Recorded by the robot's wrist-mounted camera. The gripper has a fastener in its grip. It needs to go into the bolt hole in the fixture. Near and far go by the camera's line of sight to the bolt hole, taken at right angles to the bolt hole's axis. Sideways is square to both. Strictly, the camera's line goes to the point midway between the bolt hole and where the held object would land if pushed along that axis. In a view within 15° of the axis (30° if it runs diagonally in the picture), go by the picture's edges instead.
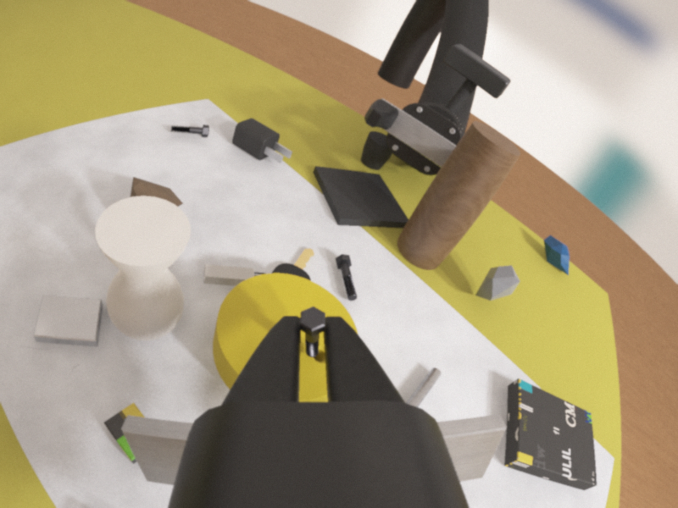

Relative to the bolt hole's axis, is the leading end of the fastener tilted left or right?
Right
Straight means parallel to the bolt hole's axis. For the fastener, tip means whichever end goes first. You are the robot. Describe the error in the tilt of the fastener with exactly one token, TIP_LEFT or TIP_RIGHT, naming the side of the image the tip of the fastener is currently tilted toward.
TIP_RIGHT
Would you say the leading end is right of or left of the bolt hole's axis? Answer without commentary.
Left
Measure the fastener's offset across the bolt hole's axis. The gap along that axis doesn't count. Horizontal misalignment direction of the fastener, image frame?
left
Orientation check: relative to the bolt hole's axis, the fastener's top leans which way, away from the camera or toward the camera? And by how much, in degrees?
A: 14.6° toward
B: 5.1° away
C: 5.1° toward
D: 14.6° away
A
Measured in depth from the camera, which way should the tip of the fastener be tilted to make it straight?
Toward the camera
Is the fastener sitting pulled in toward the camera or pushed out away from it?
Pulled in toward the camera, 3.3 mm.
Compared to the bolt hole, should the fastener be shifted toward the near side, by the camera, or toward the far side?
Toward the far side, 3.3 mm.
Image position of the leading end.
(312, 351)
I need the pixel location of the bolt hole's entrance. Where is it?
(320, 354)
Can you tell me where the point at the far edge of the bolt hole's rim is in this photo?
(323, 349)
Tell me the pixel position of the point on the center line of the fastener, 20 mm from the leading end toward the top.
(312, 331)
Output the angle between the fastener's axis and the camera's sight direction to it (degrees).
23.3
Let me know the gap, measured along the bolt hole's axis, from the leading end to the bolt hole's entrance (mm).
3.0
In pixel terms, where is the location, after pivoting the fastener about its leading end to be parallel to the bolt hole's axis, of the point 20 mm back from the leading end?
(326, 327)
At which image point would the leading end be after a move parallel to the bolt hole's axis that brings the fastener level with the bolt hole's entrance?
(309, 354)
